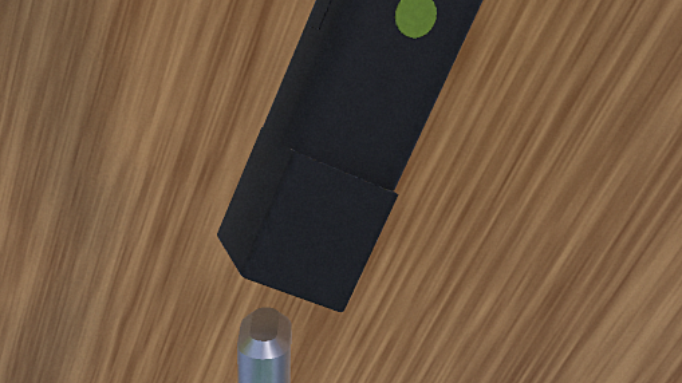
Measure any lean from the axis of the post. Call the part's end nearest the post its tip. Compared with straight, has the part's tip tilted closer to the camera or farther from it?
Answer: Closer to the camera.

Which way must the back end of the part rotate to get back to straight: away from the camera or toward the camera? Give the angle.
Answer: Toward the camera, 17°

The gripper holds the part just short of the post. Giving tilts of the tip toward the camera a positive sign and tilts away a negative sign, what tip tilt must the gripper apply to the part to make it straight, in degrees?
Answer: -17°

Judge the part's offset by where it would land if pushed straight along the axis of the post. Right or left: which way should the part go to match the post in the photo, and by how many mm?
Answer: Left, 2 mm

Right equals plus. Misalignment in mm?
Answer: 2 mm

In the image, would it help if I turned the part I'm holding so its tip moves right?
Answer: Yes

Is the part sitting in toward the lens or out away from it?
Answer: in

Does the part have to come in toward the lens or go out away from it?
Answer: out
